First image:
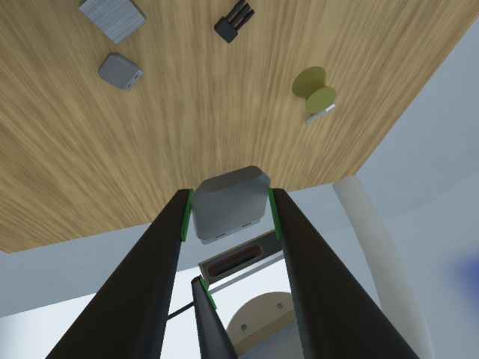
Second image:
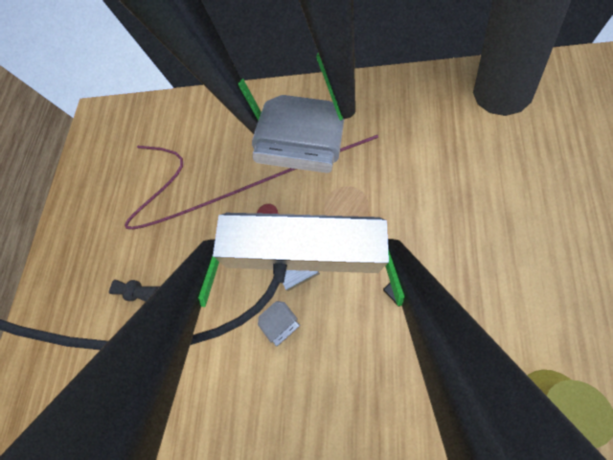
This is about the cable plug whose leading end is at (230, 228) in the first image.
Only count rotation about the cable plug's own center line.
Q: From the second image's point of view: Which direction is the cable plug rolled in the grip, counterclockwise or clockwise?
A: Clockwise
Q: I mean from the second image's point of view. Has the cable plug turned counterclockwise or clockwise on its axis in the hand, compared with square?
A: Clockwise
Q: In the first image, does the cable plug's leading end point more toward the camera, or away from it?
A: Away
